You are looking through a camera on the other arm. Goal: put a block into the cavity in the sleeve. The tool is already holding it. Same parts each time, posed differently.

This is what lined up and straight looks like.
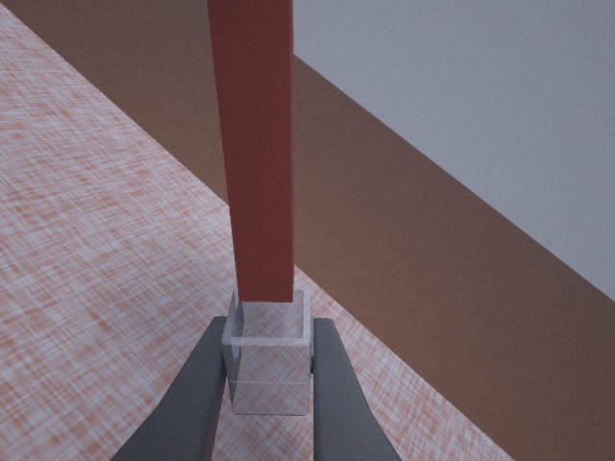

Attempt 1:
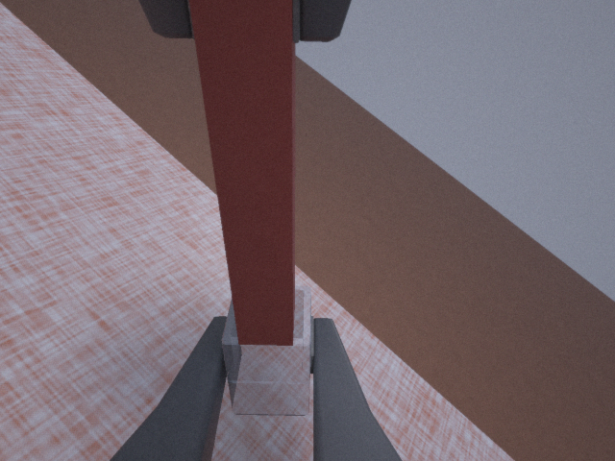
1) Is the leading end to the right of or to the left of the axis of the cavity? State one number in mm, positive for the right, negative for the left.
-1
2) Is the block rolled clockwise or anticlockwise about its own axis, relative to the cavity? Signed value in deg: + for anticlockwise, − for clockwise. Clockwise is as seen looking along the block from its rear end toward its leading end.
0.0
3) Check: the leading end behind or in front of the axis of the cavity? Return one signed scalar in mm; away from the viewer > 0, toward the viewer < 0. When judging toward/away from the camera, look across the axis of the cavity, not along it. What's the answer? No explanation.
-7
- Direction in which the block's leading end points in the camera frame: [-0.02, 0.77, 0.64]

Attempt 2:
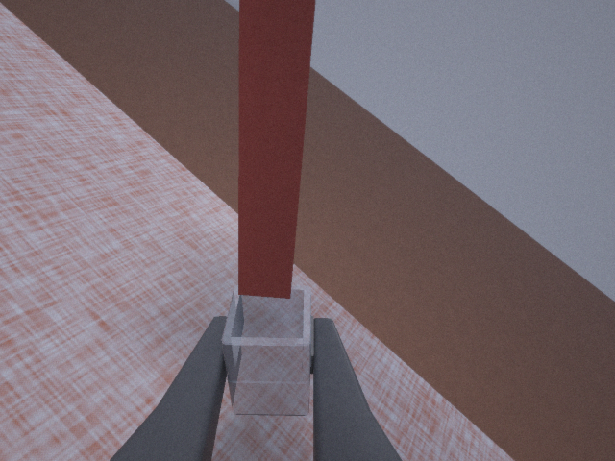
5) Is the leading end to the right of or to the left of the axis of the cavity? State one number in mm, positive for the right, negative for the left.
0
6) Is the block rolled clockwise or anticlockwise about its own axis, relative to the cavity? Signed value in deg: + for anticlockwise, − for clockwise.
-0.5
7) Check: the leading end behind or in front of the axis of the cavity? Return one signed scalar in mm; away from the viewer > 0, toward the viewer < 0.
+3
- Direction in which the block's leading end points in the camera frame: [-0.09, 0.86, 0.50]

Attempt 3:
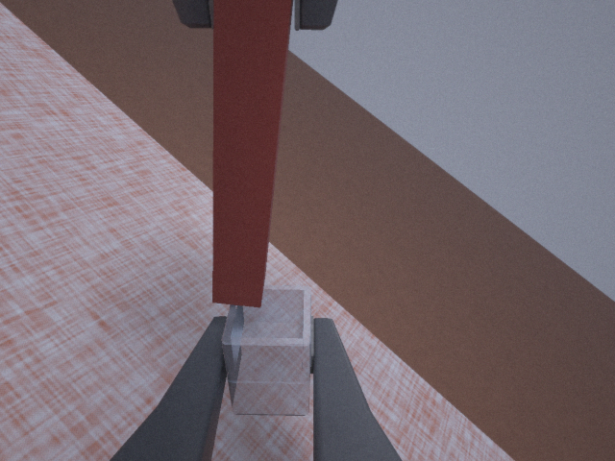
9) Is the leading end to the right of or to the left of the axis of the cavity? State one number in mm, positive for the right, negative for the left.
-8
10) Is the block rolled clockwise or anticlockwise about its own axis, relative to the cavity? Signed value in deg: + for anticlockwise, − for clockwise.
0.0
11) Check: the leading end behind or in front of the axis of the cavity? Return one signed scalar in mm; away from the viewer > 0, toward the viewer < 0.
+10
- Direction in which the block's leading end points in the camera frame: [-0.13, 0.81, 0.57]

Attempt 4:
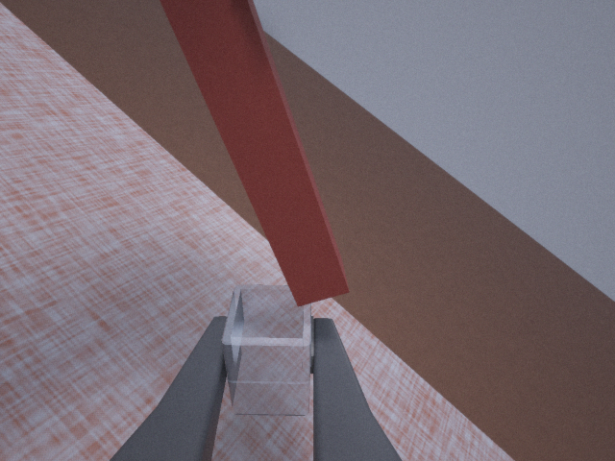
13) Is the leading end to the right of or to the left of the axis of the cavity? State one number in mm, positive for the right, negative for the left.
+15
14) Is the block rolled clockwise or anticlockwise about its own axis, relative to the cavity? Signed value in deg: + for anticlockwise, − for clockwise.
+4.4
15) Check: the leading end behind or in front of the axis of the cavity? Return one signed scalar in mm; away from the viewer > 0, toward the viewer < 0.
-1
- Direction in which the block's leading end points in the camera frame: [0.30, 0.80, 0.52]
